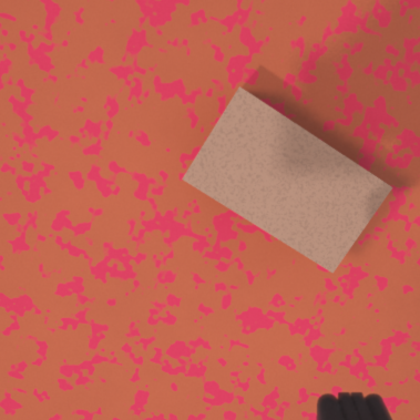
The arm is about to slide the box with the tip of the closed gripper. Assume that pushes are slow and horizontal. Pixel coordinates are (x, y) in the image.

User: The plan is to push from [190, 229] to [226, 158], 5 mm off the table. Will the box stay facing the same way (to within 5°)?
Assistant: No.

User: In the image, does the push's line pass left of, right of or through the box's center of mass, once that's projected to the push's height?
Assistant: Left of it

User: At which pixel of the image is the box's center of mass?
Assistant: [284, 177]
